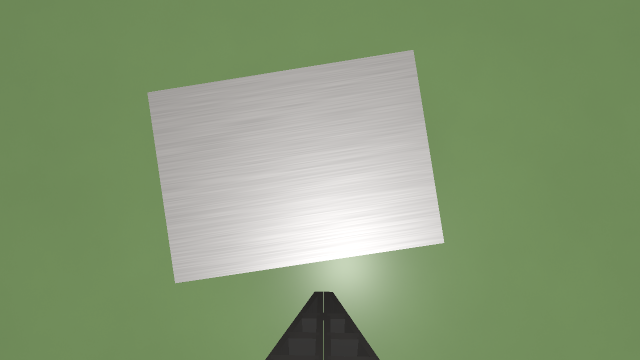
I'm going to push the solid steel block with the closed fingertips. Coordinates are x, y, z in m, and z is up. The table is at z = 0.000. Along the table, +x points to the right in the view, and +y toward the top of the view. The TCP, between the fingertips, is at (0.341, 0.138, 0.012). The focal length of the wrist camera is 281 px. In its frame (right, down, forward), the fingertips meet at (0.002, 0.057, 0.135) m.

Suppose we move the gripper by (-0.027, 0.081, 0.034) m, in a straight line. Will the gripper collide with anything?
Yes.
